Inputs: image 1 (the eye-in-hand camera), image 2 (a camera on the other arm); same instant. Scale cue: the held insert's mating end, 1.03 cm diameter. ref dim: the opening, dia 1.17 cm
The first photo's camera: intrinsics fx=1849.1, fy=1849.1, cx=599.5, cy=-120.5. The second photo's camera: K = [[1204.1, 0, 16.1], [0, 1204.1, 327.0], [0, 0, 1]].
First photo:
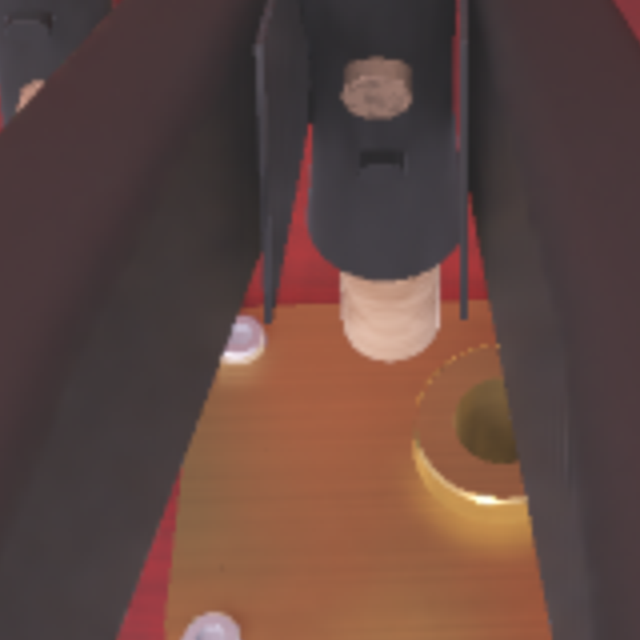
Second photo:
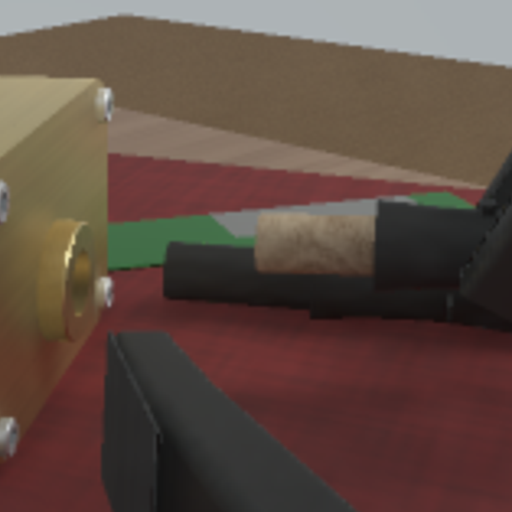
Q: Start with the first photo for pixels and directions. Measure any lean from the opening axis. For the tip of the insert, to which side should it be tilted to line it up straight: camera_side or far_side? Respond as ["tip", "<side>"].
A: ["tip", "camera_side"]

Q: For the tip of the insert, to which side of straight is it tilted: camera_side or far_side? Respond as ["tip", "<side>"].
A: ["tip", "far_side"]

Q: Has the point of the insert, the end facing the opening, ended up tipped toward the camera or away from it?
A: Away from it

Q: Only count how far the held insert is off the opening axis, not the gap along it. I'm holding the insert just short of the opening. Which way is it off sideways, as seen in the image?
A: Left.

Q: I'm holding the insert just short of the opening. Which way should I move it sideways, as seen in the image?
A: Right.

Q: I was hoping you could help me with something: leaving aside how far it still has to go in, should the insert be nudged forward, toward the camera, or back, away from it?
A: back
